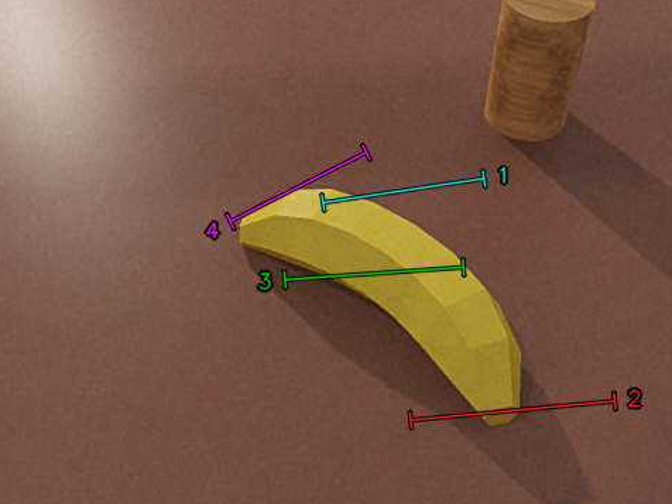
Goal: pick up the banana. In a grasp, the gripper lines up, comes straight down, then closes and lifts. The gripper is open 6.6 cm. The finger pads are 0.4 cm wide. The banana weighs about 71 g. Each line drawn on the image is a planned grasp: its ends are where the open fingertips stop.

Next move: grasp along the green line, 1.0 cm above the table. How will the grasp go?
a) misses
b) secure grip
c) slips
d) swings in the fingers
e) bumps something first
b
